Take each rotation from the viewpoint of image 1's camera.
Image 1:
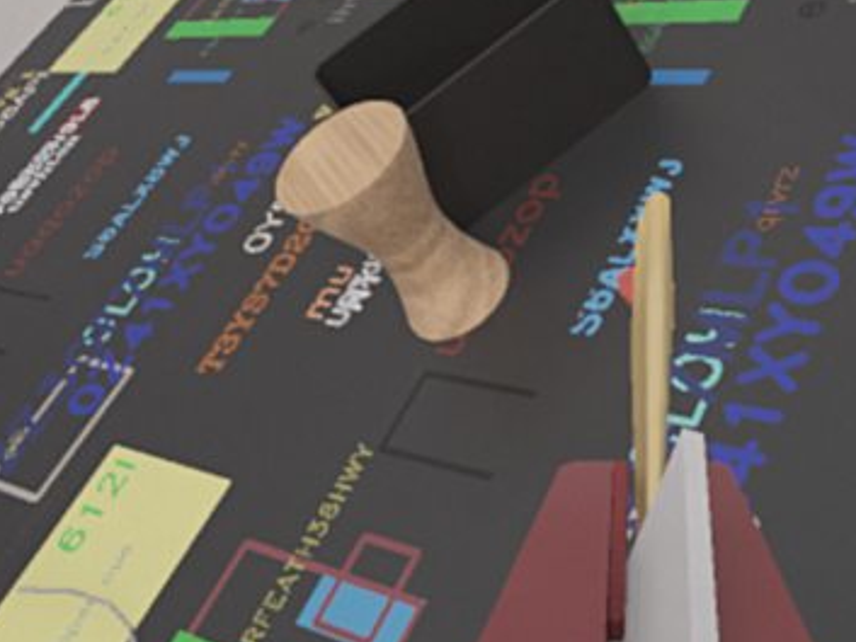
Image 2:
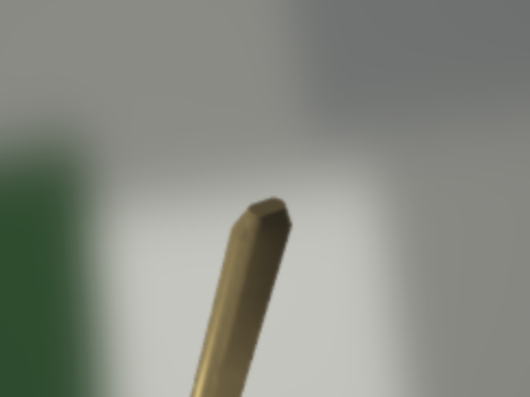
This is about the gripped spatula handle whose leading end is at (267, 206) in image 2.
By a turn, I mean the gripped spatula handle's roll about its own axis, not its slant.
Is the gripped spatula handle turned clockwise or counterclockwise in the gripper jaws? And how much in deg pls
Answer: 20° clockwise
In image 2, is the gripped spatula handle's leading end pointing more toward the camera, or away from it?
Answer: Toward
